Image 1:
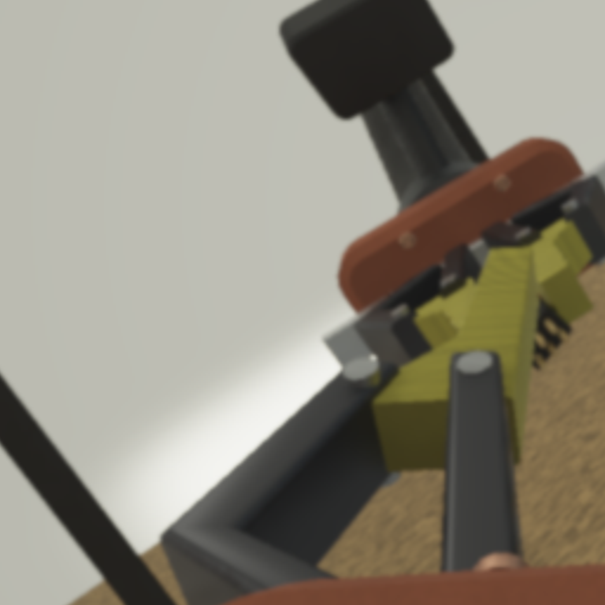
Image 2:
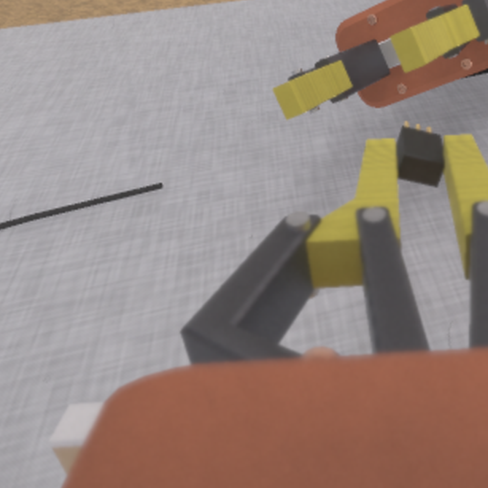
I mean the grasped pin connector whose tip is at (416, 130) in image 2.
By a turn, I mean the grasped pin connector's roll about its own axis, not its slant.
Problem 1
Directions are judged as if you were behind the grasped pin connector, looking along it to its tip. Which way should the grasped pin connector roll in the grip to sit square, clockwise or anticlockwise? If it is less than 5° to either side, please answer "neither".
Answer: Anticlockwise

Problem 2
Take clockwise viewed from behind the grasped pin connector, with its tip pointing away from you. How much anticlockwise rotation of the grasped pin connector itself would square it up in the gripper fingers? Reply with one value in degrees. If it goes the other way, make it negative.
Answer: +18

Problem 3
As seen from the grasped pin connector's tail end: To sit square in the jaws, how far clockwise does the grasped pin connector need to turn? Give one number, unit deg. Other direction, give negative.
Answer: -18
